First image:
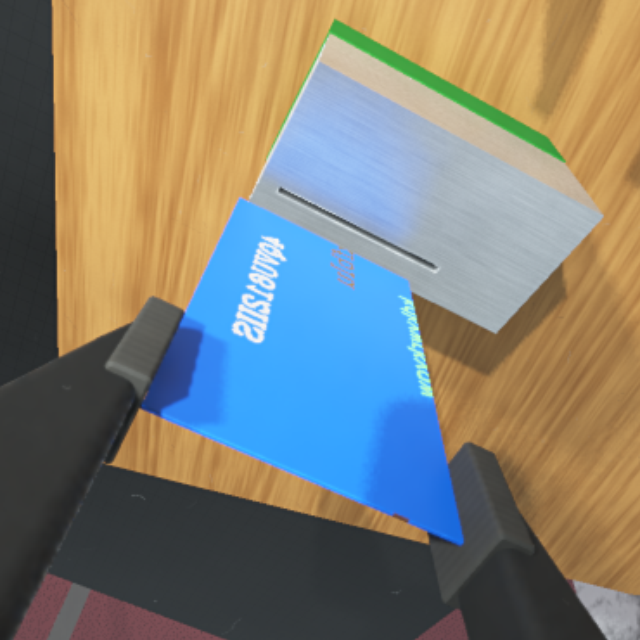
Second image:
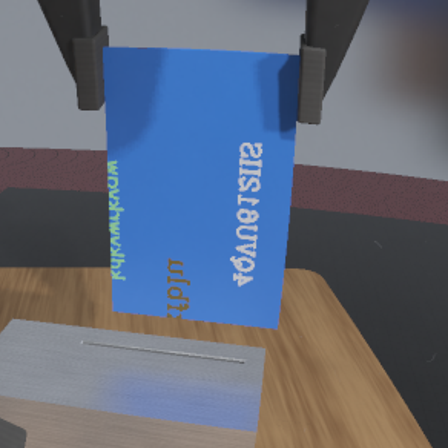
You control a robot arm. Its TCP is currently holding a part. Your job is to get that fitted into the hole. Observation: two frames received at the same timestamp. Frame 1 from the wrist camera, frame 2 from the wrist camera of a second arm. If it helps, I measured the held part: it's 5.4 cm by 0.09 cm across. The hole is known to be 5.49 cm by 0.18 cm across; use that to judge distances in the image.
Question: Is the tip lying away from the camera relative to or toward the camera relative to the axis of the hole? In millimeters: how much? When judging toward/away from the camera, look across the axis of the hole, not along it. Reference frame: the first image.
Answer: Toward, 2 mm
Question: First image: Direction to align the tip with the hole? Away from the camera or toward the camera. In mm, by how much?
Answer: Away, 2 mm
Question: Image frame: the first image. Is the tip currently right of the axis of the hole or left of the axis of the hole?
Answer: Left
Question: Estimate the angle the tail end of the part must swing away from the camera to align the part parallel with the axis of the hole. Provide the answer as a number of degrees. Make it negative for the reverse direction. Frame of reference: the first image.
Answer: 5
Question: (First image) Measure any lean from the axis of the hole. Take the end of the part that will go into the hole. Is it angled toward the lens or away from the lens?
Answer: Away from the lens
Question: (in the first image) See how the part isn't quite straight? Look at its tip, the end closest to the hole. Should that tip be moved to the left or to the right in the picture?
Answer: Right
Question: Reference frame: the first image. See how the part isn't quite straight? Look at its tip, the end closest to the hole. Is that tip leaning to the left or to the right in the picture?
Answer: Left
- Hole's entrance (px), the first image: (359,230)
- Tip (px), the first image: (325,240)
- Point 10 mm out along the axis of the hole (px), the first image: (358,247)
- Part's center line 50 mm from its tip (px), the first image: (318,341)
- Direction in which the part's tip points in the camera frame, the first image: [0.08, -0.44, 0.89]
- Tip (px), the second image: (194,319)
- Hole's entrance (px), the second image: (162,351)
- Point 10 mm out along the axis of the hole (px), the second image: (163,324)
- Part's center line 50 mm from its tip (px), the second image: (198,172)
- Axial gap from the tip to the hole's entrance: 12 mm
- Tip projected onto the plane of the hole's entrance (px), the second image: (192,352)
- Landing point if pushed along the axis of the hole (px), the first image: (328,221)
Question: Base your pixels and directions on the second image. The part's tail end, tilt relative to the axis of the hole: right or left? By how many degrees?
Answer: Left, 1 deg
